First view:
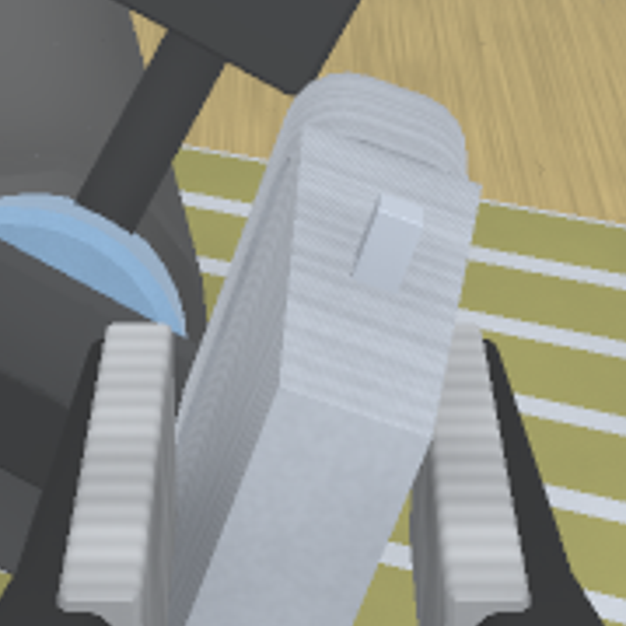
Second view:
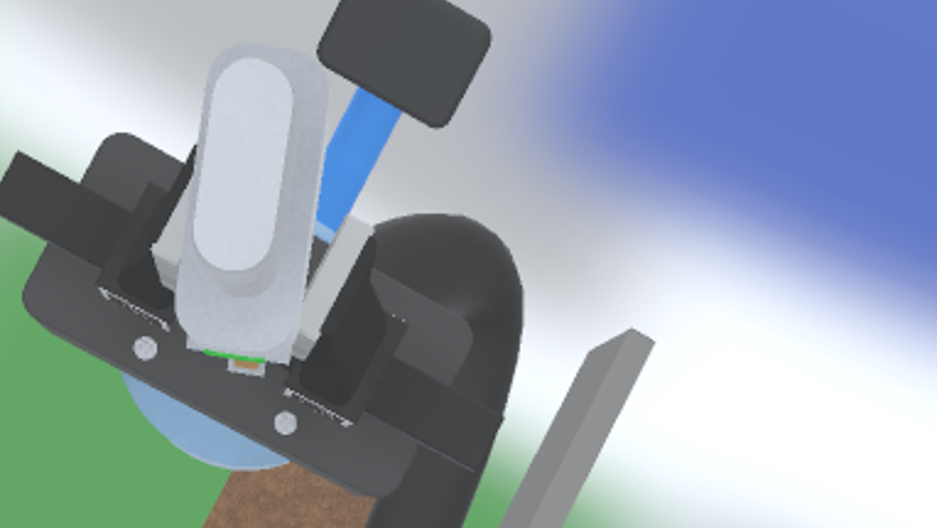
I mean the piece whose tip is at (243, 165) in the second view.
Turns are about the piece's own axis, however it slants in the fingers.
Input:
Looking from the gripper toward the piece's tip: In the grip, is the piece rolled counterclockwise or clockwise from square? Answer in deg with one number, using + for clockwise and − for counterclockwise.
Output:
+19
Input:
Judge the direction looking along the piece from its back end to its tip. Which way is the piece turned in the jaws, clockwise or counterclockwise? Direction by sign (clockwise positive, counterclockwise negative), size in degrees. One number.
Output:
+19
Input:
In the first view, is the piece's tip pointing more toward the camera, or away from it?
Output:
away
